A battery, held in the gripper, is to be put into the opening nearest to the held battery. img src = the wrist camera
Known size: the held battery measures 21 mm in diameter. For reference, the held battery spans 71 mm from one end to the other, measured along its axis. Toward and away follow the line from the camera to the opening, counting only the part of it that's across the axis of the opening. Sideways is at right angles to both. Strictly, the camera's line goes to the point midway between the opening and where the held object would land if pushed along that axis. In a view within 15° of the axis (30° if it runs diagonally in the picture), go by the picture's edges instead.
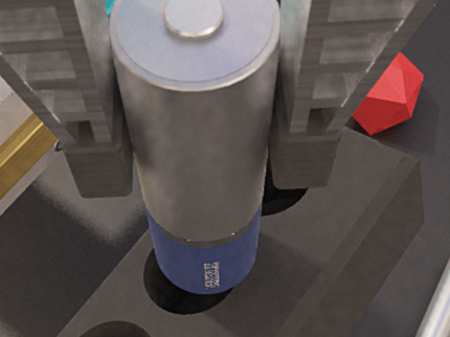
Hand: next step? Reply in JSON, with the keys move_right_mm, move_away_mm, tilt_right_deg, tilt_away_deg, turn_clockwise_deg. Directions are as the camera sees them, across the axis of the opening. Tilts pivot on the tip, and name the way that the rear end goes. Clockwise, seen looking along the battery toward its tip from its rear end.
{"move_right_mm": -4.8, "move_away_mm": 0.0, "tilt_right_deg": -9, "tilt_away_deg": 14, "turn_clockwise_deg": 0}
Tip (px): (205, 245)
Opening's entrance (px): (191, 267)
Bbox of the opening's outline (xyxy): [143, 224, 240, 314]
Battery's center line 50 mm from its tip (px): (198, 110)
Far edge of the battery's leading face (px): (184, 204)
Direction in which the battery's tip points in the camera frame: [0.08, 0.53, 0.85]
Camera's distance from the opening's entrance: 14.8 cm
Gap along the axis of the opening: 4.6 mm
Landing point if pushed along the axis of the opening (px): (211, 256)
